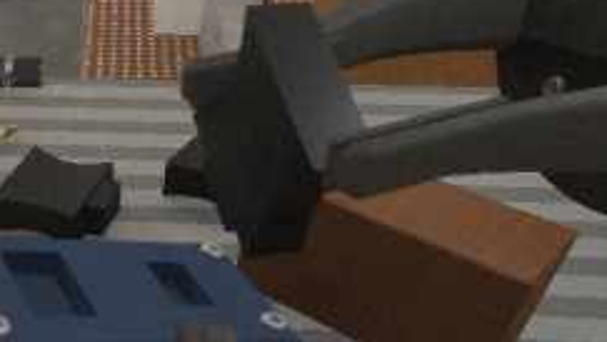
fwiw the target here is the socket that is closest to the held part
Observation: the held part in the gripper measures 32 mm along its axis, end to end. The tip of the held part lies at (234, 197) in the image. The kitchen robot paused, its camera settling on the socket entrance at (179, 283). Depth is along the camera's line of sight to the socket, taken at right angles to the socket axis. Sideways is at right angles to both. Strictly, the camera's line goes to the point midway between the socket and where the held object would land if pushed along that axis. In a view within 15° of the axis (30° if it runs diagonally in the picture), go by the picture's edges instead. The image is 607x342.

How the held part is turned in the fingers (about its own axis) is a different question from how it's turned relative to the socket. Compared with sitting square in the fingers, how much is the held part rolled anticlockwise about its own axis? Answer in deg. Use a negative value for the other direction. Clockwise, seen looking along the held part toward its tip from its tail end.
-5
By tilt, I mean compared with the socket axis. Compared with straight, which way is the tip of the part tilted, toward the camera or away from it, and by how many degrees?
Away from the camera, 27°
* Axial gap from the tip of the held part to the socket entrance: 21.2 mm
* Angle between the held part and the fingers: 88°
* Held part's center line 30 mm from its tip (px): (305, 90)
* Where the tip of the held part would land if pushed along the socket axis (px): (195, 284)
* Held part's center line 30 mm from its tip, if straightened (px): (302, 45)
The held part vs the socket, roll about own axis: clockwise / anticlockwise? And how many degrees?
0°
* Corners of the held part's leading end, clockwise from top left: (201, 168), (242, 163), (267, 226), (225, 232)
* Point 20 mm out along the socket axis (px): (215, 201)
